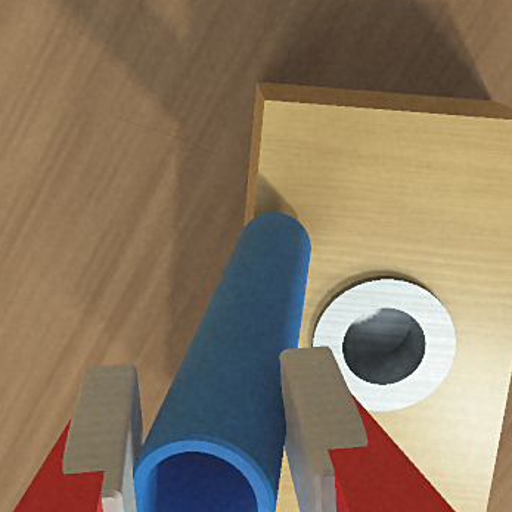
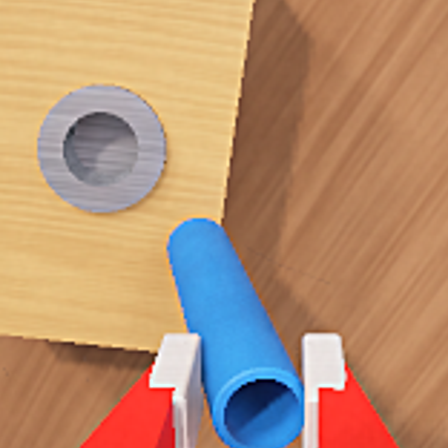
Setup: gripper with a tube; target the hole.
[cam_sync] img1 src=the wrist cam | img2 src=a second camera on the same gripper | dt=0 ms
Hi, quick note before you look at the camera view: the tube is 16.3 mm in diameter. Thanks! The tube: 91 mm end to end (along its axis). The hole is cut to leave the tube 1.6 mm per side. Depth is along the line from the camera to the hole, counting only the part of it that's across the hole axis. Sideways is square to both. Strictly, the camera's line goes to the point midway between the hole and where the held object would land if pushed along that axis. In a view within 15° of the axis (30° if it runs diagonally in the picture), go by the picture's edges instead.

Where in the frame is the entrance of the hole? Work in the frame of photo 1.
(384, 346)
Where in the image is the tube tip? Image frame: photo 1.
(274, 247)
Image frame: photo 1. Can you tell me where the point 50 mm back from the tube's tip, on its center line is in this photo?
(247, 341)
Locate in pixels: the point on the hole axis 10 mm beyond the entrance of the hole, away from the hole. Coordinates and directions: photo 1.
(393, 366)
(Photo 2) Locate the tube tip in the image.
(198, 247)
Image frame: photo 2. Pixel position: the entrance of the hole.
(100, 149)
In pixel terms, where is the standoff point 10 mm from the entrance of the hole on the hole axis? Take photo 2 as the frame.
(94, 156)
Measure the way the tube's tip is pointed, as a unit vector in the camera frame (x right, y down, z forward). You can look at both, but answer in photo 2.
[-0.20, -0.46, 0.86]
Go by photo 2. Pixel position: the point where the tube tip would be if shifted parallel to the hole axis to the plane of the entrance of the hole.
(198, 246)
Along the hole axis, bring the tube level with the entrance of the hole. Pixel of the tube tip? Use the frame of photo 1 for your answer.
(274, 245)
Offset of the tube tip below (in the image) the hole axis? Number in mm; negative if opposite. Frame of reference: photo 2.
27
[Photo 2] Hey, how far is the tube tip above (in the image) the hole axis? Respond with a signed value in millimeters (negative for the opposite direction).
-27
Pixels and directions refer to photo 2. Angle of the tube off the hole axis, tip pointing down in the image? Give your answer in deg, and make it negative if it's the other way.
-1.1
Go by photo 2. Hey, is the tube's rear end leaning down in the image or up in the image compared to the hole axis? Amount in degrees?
down, 1.1°
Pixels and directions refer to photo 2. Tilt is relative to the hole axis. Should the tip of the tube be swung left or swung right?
It should be swung right.
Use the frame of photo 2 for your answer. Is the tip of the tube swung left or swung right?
It's swung left.
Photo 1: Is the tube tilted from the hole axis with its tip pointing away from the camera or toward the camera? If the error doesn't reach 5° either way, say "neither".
neither
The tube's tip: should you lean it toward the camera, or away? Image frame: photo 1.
toward
